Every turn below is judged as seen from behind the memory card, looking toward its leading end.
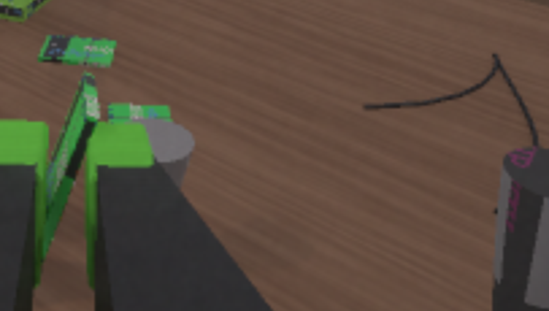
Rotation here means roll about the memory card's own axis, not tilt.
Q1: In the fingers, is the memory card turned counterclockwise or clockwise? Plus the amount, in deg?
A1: Clockwise, 19.8 degrees
